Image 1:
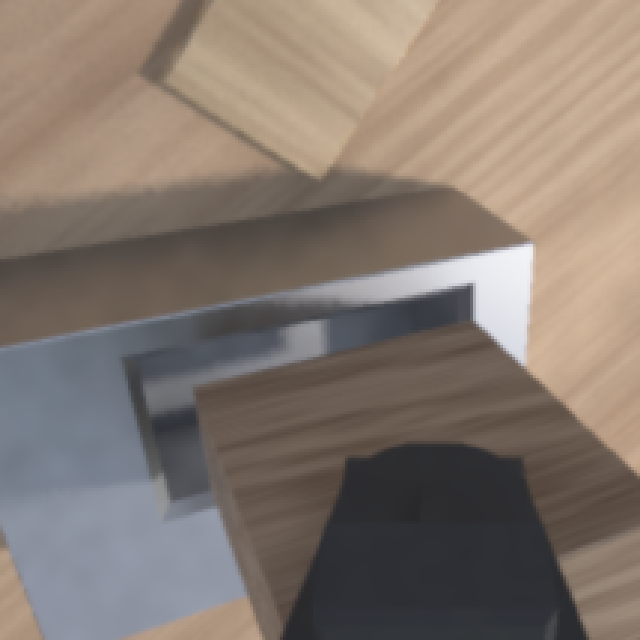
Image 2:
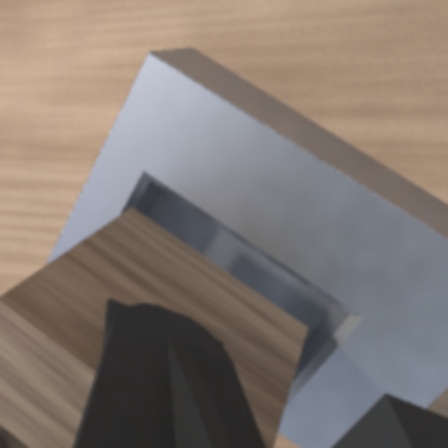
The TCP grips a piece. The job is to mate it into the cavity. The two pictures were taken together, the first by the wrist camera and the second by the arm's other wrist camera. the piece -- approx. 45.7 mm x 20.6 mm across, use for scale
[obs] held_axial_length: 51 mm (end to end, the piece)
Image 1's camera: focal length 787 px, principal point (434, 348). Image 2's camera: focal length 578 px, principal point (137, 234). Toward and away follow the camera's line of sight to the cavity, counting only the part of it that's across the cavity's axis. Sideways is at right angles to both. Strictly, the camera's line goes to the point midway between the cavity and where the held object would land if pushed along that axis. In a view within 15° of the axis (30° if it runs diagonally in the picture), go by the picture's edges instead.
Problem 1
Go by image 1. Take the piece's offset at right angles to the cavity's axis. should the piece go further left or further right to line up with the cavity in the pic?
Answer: further left
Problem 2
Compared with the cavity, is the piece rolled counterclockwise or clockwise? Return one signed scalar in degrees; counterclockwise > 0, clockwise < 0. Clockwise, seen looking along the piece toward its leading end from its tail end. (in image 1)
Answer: 0
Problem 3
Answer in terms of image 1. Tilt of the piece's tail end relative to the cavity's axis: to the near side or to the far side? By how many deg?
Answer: 0°
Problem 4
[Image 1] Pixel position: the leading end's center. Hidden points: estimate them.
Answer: (346, 404)
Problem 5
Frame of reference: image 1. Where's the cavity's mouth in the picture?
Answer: (320, 400)
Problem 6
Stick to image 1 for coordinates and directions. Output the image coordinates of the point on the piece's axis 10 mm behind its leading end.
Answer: (368, 438)
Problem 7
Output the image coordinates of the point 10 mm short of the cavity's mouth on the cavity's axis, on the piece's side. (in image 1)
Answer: (341, 433)
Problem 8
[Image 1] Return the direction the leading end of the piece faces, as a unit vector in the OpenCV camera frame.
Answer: [-0.43, -0.47, 0.77]
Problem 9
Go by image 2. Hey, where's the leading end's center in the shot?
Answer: (194, 299)
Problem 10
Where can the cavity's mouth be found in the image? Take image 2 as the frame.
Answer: (213, 294)
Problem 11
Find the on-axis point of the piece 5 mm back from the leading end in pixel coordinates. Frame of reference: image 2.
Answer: (187, 308)
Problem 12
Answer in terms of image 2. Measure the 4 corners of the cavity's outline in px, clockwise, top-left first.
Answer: (146, 182), (349, 318), (277, 402), (97, 273)
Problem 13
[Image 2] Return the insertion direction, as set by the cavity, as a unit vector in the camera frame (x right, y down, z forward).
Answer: [0.38, -0.31, 0.87]
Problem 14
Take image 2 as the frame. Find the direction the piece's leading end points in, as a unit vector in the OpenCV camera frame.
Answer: [0.39, -0.31, 0.87]
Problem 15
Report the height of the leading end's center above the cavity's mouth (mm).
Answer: 4.6
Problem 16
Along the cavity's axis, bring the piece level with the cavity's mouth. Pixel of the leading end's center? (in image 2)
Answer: (200, 291)
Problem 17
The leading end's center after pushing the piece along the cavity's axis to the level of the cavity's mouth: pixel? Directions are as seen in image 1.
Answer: (336, 390)
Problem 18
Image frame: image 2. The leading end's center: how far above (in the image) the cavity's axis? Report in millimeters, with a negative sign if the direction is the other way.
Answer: 0.2
